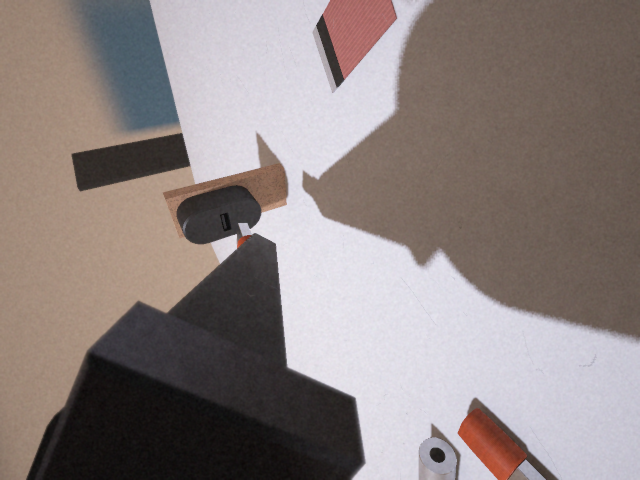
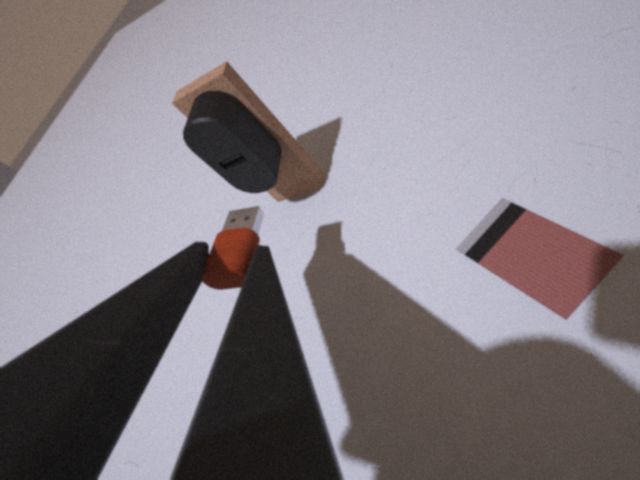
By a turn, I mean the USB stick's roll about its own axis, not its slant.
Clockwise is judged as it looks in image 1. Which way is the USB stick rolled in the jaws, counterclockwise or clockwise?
Counterclockwise

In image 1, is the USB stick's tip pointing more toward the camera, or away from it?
Away
